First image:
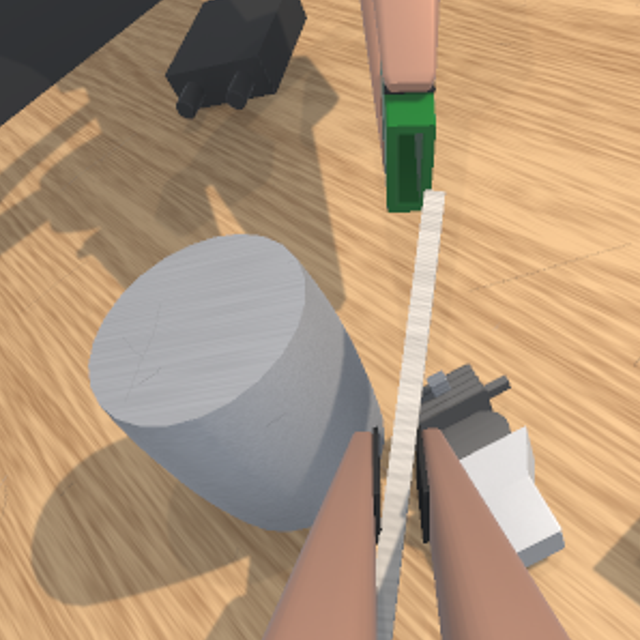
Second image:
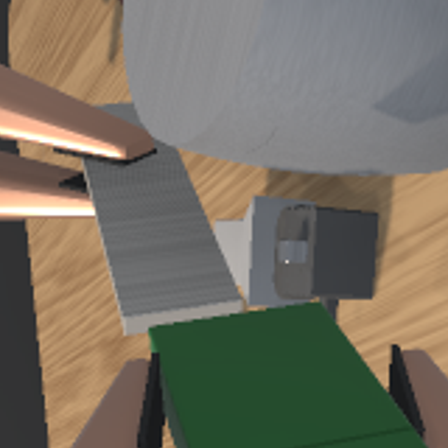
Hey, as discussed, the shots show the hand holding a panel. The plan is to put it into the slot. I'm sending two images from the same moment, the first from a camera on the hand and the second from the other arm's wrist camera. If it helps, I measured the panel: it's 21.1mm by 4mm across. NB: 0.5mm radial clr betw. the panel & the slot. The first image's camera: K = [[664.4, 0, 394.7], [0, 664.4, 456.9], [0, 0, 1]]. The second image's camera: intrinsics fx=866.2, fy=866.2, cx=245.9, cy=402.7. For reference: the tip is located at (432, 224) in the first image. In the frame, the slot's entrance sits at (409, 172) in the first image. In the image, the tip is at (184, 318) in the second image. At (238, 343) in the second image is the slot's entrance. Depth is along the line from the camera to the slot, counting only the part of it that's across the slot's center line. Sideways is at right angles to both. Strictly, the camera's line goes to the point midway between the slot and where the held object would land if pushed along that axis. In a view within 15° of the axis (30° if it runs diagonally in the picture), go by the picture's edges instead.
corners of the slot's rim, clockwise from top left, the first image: (399, 136), (423, 135), (419, 204), (398, 205)
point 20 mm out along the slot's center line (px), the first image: (414, 249)
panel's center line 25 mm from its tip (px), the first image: (418, 330)
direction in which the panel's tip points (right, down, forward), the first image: [0.12, -0.95, 0.29]
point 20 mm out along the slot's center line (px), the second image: (211, 289)
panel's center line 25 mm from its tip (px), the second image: (158, 242)
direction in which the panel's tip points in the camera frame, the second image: [0.25, 0.66, -0.71]
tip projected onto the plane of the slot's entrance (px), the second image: (205, 368)
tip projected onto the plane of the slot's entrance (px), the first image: (427, 154)
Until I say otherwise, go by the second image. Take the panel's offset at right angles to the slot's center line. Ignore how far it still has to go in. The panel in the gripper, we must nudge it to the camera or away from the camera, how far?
To the camera, 2 mm.
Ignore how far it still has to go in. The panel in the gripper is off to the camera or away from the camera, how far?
Away from the camera, 2 mm.
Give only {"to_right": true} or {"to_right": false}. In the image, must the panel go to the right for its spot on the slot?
{"to_right": true}
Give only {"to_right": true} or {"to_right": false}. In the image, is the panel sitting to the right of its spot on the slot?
{"to_right": false}
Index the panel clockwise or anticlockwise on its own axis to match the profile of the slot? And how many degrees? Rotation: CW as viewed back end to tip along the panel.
0°
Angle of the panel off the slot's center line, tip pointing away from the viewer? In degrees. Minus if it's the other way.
9
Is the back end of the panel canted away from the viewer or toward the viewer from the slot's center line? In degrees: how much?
9° toward
